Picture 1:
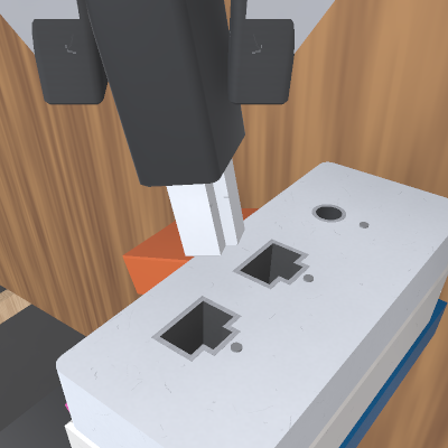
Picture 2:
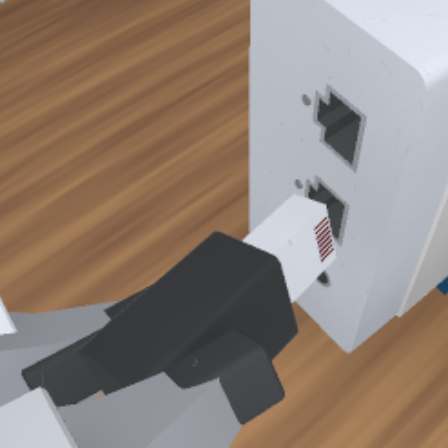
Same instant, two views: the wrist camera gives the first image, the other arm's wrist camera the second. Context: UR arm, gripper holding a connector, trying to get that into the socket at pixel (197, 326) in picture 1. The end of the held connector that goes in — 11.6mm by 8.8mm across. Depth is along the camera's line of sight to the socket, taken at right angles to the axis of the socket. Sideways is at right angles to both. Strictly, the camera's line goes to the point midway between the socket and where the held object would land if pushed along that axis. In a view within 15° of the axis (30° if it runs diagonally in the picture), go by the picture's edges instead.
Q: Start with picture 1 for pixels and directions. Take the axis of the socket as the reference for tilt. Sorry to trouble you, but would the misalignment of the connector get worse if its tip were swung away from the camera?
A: No
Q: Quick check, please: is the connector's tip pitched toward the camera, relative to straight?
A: Yes
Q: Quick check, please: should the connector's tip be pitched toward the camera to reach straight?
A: No
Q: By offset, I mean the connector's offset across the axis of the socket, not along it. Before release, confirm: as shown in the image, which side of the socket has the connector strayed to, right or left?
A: Right
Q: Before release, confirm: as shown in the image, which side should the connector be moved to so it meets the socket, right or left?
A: Left
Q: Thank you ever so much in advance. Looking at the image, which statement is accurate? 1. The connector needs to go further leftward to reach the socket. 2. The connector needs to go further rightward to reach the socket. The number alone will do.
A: 1
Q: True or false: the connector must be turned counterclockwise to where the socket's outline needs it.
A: False
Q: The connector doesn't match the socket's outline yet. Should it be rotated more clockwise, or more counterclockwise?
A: It should be rotated more clockwise.
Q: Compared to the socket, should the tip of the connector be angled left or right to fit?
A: Left.
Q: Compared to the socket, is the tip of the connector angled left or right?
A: Right.
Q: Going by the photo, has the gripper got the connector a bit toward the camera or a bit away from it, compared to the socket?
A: A bit away from the camera, 13.1 mm.
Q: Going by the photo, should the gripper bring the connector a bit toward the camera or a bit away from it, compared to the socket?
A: A bit toward the camera, 13.1 mm.
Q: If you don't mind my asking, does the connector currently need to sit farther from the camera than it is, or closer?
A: closer
